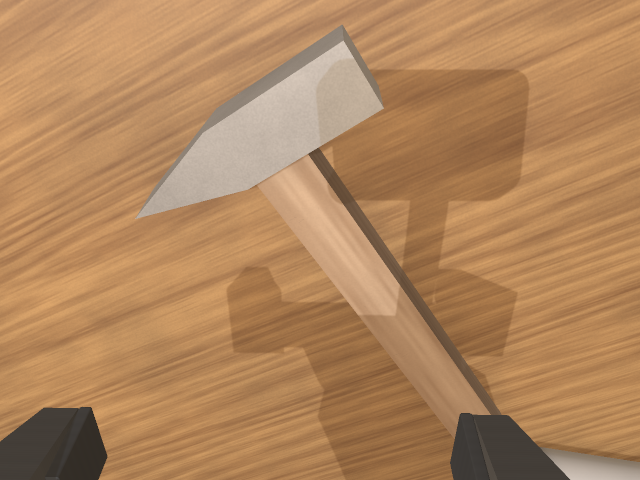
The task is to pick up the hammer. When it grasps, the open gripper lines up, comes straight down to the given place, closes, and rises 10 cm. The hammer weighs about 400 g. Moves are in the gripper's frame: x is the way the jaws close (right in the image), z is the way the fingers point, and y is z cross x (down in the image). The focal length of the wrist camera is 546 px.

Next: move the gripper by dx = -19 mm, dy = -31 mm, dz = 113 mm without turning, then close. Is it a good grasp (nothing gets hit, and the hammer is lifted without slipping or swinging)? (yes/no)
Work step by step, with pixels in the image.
Open fingertips: (146, 95) and (348, 96)
Their height above the table: 11 mm
Way in: a finger hits the hammer at (351, 87).
Answer: no
